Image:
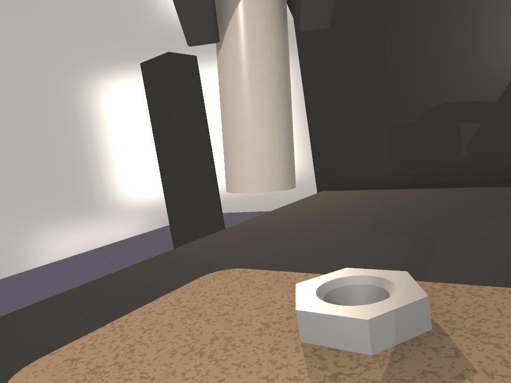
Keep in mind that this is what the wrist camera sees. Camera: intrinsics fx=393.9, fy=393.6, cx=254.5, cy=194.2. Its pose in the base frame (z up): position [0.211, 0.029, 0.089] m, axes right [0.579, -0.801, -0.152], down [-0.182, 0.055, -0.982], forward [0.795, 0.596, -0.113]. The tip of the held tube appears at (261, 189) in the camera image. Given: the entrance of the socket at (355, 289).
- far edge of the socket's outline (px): (350, 278)
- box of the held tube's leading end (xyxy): [226, 185, 295, 193]
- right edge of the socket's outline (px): (388, 285)
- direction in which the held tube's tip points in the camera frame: [0.06, 0.99, 0.11]
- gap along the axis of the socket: 24.0 mm
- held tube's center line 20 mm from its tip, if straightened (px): (243, 75)
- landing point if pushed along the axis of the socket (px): (280, 316)

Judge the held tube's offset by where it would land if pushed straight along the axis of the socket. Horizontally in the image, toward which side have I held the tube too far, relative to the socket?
The left.

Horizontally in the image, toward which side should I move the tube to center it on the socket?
The right.

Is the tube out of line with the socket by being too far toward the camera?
Yes

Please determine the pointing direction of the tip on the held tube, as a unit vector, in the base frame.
[-0.06, 0.07, -1.00]

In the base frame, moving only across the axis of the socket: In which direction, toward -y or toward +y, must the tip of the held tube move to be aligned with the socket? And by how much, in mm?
-y, 8.5 mm

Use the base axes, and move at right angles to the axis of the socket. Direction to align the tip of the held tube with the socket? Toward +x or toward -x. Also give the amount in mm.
+x, 15.5 mm

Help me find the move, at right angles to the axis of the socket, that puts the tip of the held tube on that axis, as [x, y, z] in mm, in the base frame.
[15.5, -8.5, 0.0]

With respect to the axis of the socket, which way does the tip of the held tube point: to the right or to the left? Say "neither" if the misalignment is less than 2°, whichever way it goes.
left

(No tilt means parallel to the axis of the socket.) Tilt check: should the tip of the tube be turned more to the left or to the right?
right

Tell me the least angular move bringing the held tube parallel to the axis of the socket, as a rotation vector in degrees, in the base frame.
[-4, -3, 0]
